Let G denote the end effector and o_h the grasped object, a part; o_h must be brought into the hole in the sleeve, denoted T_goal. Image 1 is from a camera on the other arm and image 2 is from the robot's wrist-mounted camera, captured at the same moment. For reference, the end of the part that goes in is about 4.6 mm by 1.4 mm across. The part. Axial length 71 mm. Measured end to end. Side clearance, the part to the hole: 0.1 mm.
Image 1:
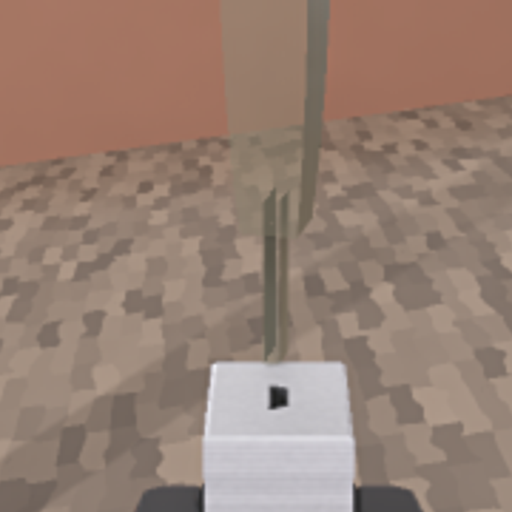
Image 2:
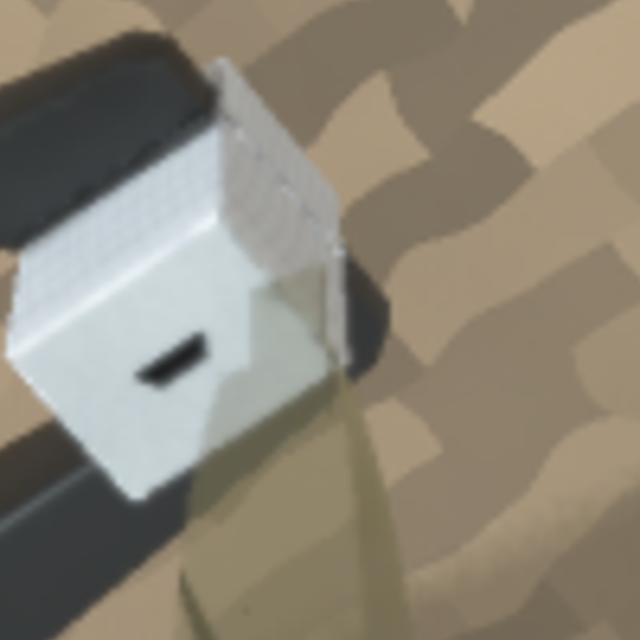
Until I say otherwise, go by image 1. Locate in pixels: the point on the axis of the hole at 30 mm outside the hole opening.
(278, 60)
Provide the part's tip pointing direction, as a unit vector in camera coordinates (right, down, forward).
[0.00, 0.96, 0.29]
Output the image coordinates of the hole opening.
(278, 397)
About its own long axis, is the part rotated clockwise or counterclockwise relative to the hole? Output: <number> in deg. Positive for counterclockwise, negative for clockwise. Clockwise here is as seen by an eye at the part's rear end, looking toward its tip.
-14
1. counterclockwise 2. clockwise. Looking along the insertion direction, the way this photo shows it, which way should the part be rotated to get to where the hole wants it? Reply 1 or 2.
1
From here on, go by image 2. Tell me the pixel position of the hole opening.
(175, 362)
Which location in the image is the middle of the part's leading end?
(290, 284)
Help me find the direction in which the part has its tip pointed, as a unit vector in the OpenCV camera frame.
[0.01, -0.40, 0.92]
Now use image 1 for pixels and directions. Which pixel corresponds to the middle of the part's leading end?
(277, 357)
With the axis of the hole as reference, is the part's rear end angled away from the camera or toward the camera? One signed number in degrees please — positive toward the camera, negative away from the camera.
0
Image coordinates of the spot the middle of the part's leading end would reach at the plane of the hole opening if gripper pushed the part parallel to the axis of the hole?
(277, 358)
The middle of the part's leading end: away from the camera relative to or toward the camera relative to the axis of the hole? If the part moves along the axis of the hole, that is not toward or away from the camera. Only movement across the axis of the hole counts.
away
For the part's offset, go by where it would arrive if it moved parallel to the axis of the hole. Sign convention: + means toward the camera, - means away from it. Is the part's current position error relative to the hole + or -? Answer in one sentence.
The error is -.
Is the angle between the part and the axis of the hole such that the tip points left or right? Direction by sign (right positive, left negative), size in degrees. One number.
0
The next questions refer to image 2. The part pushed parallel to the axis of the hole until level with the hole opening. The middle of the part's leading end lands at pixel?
(290, 283)
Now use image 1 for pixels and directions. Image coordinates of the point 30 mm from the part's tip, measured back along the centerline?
(276, 41)
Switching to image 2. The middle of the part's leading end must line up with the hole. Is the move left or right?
left
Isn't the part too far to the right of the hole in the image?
Yes
